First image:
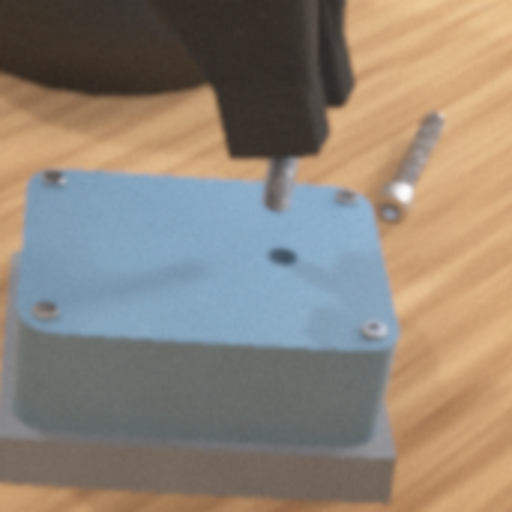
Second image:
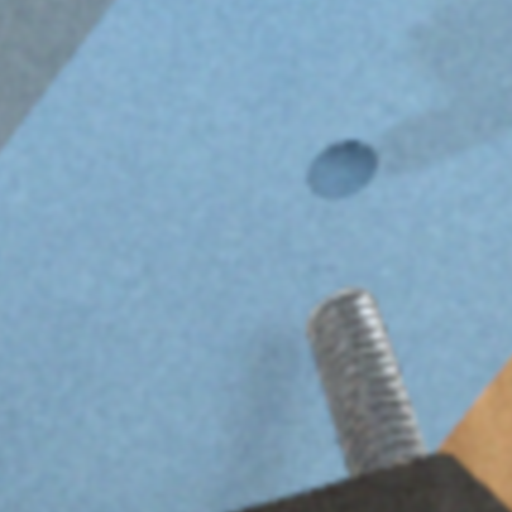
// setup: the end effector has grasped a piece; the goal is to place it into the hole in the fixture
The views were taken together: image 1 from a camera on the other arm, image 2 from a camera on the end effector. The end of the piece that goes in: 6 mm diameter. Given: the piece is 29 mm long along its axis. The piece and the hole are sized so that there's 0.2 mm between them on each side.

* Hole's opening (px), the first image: [282, 256]
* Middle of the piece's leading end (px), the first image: [275, 204]
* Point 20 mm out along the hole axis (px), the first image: [296, 173]
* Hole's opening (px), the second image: [342, 170]
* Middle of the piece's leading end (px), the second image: [340, 313]
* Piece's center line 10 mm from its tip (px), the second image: [380, 438]
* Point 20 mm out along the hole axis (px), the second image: [402, 389]
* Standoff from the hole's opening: 11.8 mm
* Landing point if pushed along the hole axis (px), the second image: [310, 191]
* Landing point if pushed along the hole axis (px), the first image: [268, 251]
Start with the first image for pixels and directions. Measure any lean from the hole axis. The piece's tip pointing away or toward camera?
away
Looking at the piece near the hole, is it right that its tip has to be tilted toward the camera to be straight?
Yes
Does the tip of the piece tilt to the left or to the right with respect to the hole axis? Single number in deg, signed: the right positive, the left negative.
-1
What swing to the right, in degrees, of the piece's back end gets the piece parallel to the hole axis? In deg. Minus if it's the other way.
-1
